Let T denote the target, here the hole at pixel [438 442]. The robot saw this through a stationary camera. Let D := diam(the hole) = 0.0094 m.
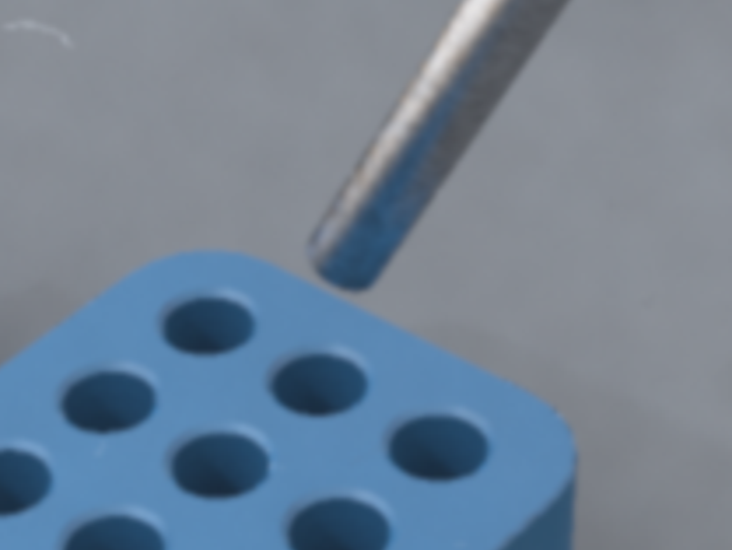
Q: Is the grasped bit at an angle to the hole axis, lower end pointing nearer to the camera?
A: No
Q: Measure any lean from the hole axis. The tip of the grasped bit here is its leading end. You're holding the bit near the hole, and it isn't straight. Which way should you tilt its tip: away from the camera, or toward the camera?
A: toward
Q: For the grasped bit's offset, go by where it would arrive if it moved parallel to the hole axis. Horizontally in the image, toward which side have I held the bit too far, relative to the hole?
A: The left.
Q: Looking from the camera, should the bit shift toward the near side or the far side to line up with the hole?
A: Near side
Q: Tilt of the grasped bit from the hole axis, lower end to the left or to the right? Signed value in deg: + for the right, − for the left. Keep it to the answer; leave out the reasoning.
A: -25
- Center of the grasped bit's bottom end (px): [339, 264]
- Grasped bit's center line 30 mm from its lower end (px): [489, 39]
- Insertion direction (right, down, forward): [0.09, 0.75, 0.65]
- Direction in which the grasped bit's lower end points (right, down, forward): [-0.34, 0.58, 0.74]
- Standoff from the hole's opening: 19 mm
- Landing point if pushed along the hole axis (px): [344, 417]
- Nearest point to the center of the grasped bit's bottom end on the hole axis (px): [438, 288]
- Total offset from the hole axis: 10 mm
